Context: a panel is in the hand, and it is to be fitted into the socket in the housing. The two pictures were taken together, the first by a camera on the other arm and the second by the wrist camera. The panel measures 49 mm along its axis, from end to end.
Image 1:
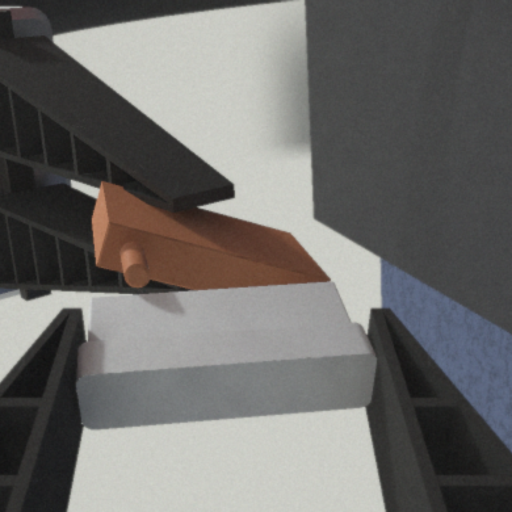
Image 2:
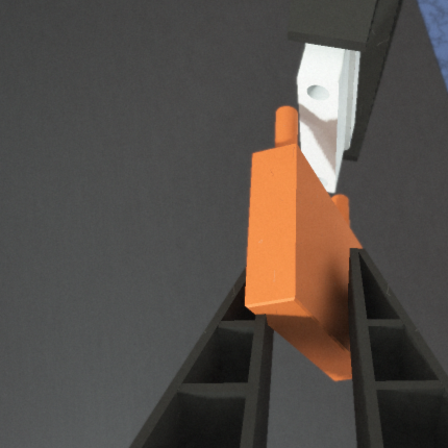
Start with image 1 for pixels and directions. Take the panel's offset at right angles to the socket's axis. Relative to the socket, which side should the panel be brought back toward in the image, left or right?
Left
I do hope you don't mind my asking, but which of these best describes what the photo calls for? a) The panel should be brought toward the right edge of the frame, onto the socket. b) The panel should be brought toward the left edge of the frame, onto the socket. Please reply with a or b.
b
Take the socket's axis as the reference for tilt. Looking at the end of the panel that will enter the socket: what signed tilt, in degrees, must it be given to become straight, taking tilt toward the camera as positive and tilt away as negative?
-11°
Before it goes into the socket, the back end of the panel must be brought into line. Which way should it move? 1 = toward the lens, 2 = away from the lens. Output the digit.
1
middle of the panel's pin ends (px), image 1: [231, 299]
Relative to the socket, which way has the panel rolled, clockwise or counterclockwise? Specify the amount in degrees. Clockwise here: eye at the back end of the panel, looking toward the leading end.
counterclockwise, 20°
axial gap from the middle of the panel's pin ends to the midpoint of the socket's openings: 0.0026 m
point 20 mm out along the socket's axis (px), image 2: [301, 213]
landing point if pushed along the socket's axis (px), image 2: [317, 150]
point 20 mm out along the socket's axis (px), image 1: [203, 254]
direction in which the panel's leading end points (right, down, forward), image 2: [-0.02, -0.88, 0.48]
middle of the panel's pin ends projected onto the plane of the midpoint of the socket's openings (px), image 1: [232, 307]
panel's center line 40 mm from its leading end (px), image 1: [199, 236]
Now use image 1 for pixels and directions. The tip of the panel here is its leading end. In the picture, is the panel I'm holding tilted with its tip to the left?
No
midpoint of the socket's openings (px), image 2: [318, 142]
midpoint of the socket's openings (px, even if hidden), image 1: [214, 309]
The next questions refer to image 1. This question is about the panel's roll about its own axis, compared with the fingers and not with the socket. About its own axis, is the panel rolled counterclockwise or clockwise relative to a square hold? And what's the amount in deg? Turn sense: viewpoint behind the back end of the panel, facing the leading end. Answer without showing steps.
counterclockwise, 21°
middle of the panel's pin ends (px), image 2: [315, 159]
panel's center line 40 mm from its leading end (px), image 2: [317, 308]
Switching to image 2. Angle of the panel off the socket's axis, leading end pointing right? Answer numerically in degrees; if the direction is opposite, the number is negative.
-11
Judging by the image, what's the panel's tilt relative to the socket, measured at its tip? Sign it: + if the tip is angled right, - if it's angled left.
-11°
